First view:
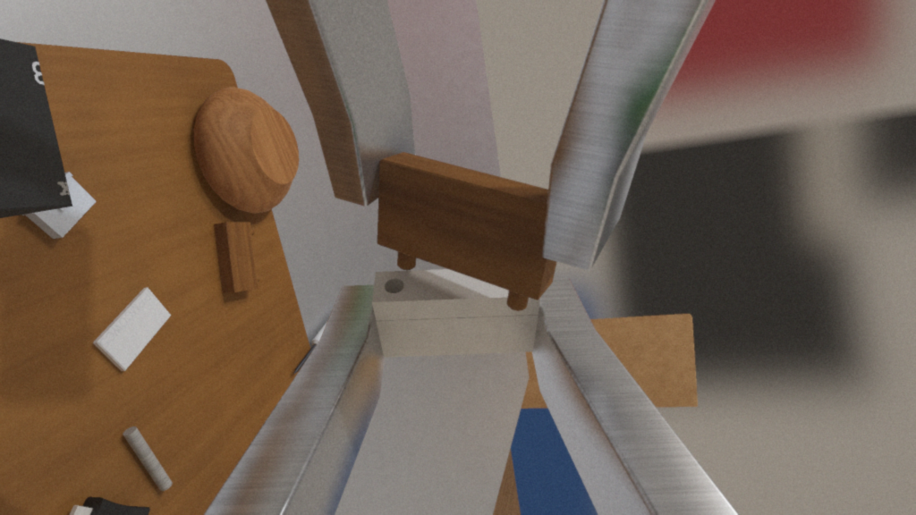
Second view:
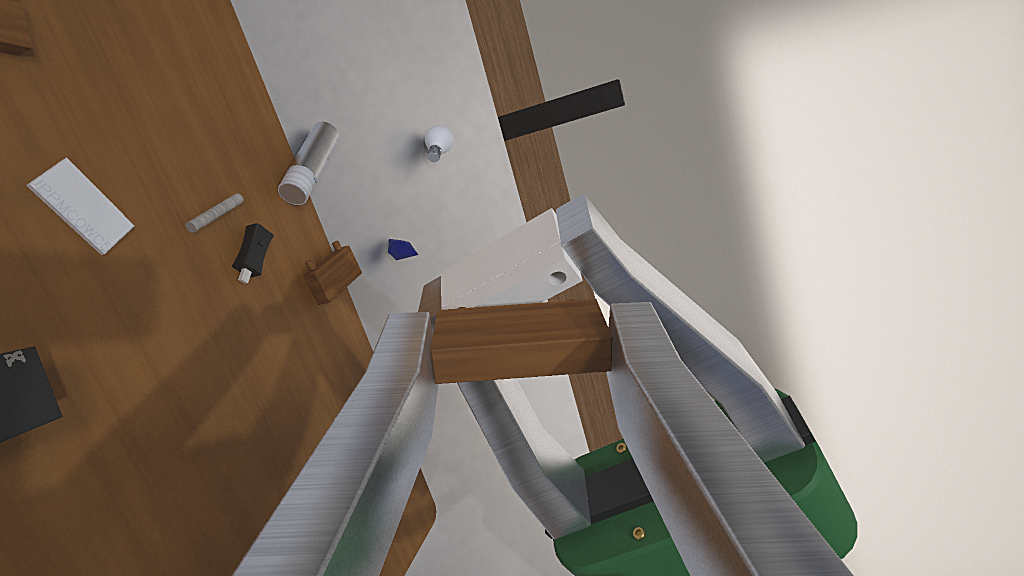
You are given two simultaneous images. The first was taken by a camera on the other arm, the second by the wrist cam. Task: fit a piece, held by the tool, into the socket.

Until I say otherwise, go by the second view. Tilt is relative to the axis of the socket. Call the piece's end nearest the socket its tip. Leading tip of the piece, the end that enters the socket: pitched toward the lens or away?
Away
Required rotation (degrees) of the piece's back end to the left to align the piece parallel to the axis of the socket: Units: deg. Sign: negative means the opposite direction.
-1
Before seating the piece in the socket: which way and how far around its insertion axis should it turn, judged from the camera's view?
counterclockwise 31°
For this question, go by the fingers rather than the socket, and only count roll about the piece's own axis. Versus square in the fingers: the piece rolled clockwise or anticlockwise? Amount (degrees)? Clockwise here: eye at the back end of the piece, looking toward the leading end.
anticlockwise, 1 deg
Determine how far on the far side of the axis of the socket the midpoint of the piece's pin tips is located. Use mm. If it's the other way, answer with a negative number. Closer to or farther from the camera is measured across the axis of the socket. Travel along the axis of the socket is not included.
1.5
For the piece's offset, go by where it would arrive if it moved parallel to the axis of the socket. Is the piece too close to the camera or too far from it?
Too far
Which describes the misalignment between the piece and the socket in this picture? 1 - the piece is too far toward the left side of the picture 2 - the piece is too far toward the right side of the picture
2
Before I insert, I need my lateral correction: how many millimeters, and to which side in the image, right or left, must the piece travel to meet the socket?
1.5 mm, left
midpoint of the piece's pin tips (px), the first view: (458, 285)
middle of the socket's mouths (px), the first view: (455, 283)
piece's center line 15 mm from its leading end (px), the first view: (465, 231)
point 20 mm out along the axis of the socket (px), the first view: (453, 223)
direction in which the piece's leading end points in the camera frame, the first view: [-0.10, 0.89, 0.45]
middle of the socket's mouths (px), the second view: (510, 303)
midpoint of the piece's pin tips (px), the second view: (516, 309)
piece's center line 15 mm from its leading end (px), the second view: (519, 334)
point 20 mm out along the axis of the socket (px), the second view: (517, 356)
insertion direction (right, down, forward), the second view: [-0.10, -0.67, 0.73]
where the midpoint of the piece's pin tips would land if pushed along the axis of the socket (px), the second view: (516, 306)
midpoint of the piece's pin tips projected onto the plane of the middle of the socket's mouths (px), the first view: (458, 289)
